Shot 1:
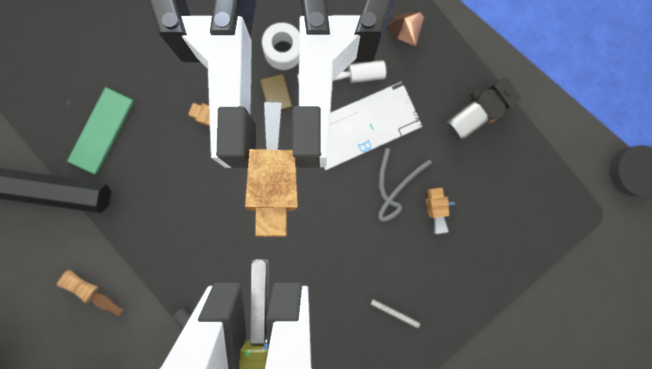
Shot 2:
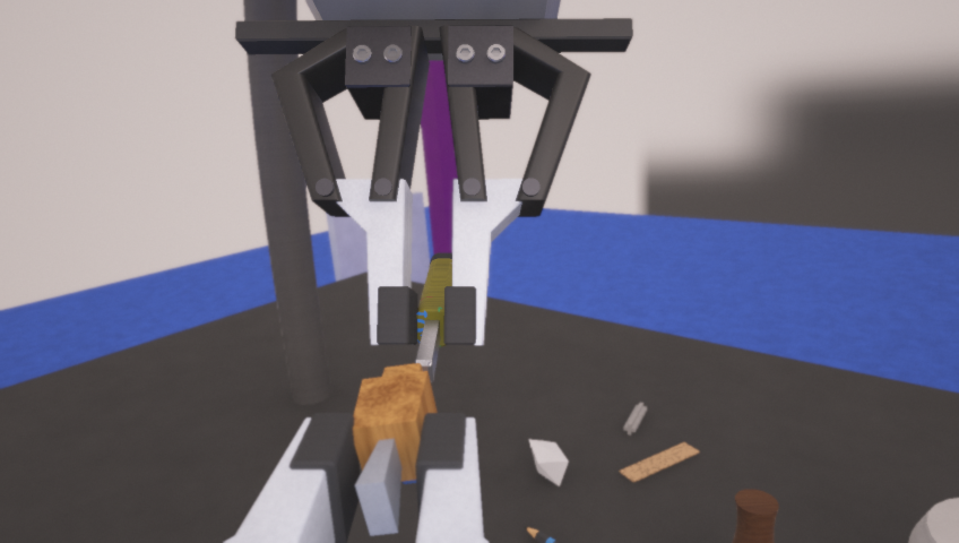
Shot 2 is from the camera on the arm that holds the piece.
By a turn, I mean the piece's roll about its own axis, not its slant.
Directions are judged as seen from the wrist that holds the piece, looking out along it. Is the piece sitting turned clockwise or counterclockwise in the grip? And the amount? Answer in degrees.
Counterclockwise, 8 degrees
